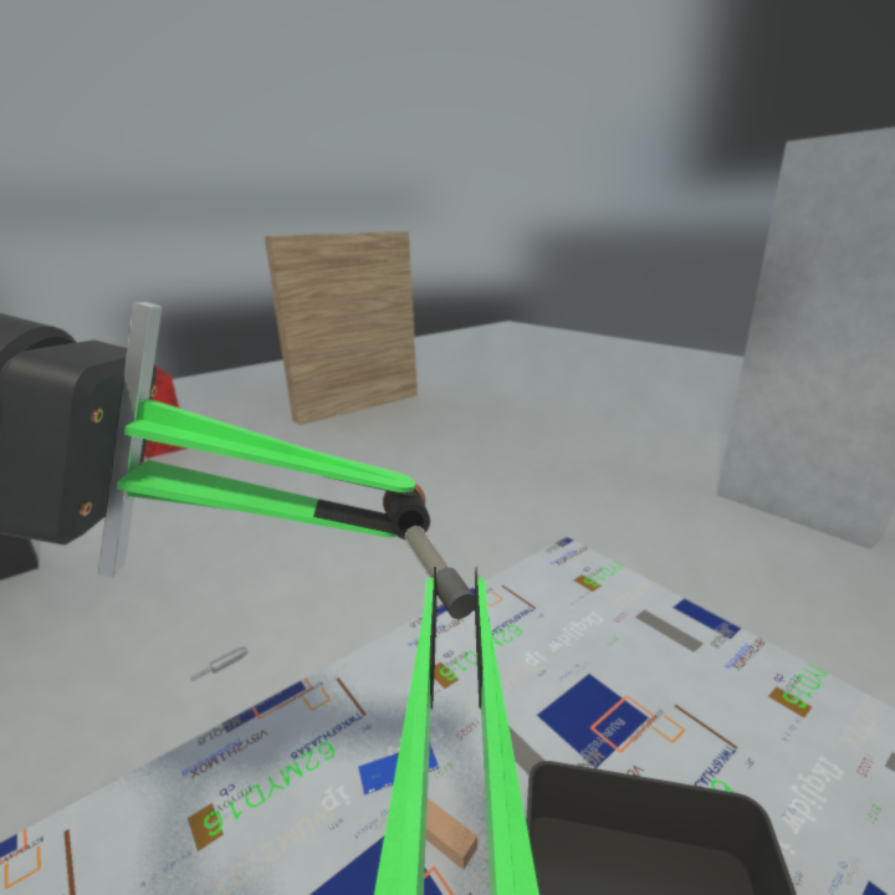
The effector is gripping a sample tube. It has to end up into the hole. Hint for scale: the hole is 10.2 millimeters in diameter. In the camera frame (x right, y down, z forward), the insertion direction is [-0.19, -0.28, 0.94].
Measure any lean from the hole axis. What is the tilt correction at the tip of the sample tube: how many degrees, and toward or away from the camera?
13° away from the camera

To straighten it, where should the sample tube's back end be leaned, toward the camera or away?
It should be leaned toward the camera.

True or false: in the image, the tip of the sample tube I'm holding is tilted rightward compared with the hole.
False

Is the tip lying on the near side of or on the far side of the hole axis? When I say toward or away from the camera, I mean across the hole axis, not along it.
far side
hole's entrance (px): (411, 522)
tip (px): (413, 534)
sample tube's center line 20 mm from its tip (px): (435, 565)
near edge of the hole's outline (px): (407, 511)
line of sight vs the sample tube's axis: 41 deg
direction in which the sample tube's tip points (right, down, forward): [-0.41, -0.41, 0.81]
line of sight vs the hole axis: 26 deg
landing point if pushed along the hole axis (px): (411, 526)
